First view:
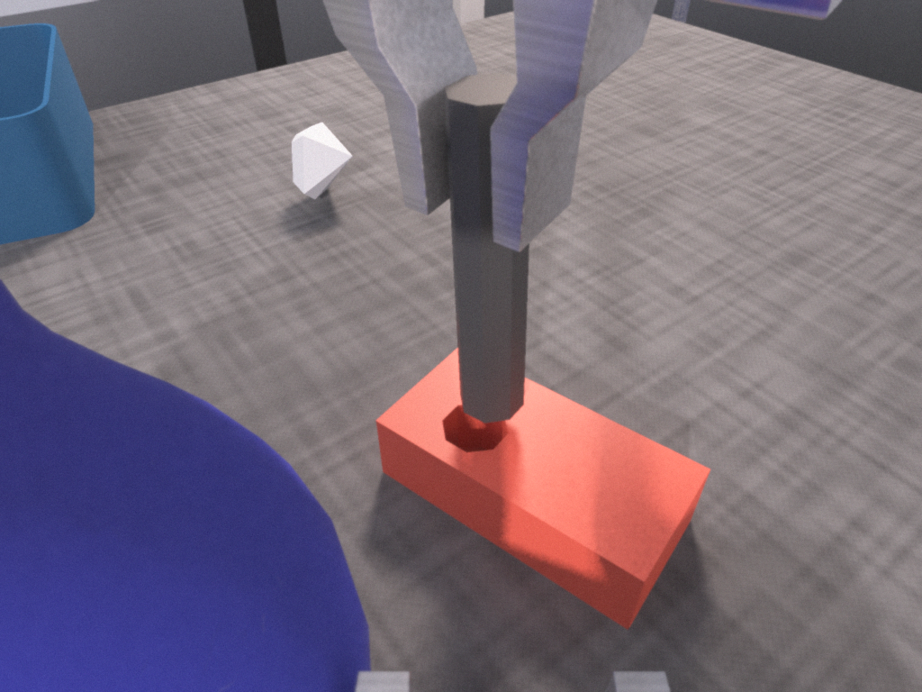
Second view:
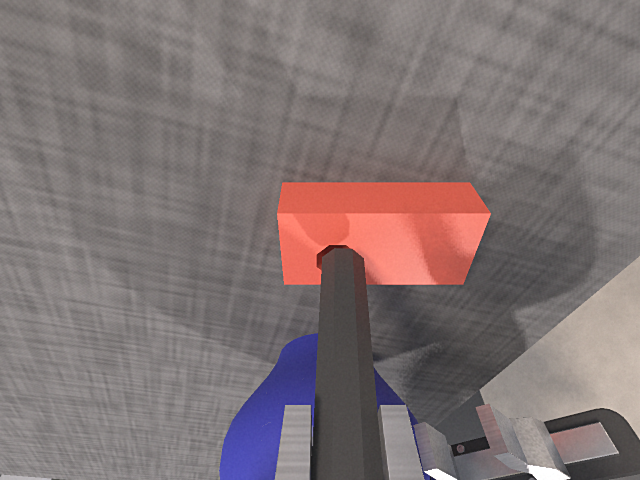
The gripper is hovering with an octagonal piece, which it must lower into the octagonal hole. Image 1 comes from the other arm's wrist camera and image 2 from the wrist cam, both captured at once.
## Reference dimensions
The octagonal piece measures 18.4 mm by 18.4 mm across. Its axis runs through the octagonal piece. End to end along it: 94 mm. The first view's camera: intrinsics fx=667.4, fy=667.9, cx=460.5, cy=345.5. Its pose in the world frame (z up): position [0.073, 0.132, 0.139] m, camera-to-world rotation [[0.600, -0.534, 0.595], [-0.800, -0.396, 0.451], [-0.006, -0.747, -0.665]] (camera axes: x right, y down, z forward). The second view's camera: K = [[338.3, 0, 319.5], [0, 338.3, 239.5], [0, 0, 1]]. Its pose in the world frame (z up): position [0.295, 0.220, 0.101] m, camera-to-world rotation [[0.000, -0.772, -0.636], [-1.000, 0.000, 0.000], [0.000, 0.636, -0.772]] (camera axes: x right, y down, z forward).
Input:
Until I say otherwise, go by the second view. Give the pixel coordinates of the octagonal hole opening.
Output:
(337, 260)

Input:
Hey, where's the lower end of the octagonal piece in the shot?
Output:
(342, 264)

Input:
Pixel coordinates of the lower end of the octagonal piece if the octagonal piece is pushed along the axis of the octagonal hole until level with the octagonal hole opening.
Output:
(341, 251)

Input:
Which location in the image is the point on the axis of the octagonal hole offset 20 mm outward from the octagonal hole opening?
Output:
(338, 292)

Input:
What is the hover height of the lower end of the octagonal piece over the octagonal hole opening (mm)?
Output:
8.3

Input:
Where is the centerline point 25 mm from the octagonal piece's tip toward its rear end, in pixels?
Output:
(343, 308)

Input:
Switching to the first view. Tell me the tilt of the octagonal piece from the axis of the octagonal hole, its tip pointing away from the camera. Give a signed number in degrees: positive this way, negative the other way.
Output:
-1

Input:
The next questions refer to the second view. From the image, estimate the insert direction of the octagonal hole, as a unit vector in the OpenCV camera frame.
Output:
[0.00, -0.64, 0.77]

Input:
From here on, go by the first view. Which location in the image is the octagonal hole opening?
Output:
(474, 426)

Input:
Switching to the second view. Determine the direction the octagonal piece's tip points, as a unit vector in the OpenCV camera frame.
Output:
[0.04, -0.63, 0.77]

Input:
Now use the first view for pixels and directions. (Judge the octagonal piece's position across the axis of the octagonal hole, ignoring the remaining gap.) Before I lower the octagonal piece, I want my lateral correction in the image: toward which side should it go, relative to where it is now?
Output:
The left.

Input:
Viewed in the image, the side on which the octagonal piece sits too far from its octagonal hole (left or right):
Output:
Right

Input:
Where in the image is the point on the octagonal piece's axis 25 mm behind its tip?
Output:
(491, 336)

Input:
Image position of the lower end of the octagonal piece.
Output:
(491, 399)

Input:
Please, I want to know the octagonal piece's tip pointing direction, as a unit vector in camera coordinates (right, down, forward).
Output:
[0.04, 0.76, 0.65]

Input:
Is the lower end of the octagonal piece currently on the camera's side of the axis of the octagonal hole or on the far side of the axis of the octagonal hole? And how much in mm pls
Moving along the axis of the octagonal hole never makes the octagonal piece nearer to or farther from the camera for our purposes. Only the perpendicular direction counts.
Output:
3.7 mm to the far side

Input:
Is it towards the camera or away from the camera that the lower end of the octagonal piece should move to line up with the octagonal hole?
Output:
towards

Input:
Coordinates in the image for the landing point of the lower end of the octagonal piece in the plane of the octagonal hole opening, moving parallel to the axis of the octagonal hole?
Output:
(491, 418)

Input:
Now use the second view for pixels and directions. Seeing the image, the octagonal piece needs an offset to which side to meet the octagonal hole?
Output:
The left

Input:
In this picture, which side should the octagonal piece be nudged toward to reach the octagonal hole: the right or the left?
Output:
It should be nudged toward the left.

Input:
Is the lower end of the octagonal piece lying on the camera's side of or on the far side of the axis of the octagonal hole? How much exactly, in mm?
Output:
5.6 mm to the camera's side

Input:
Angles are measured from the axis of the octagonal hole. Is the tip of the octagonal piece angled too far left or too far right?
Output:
Too far right

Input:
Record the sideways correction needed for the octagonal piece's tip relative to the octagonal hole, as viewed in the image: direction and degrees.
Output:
Left, 2°
